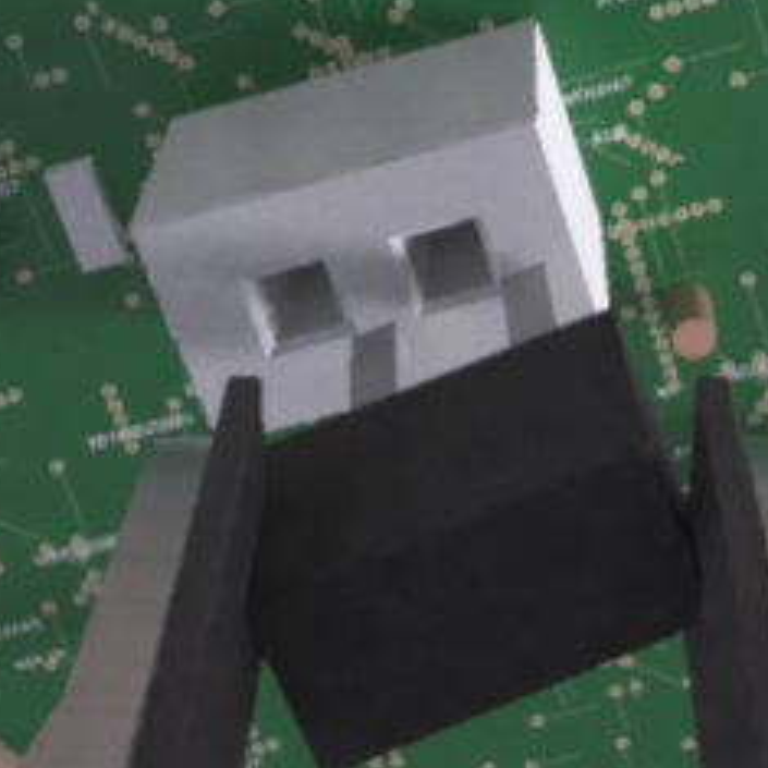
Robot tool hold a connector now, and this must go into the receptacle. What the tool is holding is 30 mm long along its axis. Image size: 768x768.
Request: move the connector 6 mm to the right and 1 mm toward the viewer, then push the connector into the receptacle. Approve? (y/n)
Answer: No. That move goes the wrong way. Tilt the connector's rear end 5 deg to the left and 3 deg away from the viewer, pivoting on its tip. Roll it 4 deg clockwise, as seen from its rear end. Move the connector 6 mm to the left and 1 mm toward the viewer. Then push it straight in.

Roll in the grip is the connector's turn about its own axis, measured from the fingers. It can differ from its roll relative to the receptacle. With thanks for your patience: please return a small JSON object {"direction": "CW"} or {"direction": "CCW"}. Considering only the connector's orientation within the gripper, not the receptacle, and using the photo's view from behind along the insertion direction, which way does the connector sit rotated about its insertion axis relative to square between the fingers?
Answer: {"direction": "CCW"}

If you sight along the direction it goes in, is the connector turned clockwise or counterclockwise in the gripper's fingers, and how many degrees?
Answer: Counterclockwise, 22 degrees

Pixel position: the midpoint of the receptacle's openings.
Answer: (373, 286)

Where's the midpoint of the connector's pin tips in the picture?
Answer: (456, 318)

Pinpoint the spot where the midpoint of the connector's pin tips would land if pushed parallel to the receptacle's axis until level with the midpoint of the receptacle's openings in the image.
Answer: (456, 307)

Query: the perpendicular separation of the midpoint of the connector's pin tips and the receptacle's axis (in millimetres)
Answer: 7 mm

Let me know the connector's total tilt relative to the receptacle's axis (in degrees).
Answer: 6 deg
